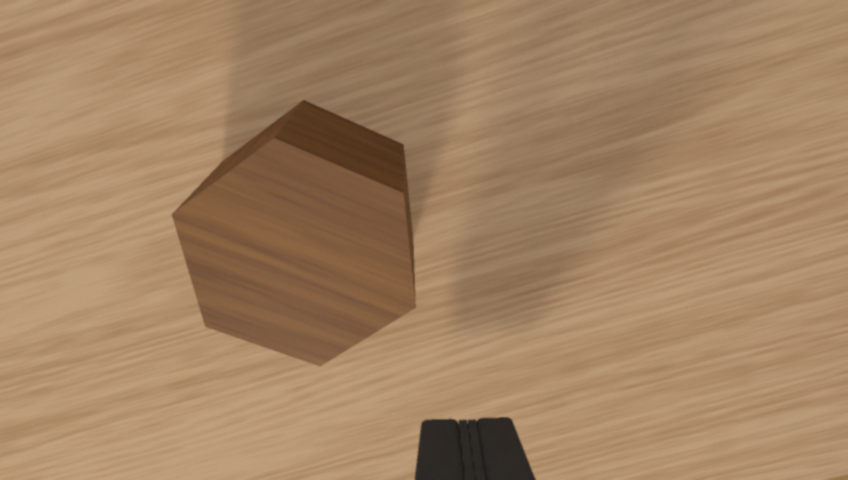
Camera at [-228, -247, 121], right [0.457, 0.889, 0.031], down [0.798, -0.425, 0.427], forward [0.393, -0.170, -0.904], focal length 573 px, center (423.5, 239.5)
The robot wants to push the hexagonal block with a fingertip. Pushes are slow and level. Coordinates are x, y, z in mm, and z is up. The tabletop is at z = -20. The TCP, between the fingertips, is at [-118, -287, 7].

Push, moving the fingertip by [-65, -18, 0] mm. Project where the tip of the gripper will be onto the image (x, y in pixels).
[271, 290]

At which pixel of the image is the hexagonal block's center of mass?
[311, 228]

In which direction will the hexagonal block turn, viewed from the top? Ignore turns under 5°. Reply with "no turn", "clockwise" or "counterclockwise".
clockwise
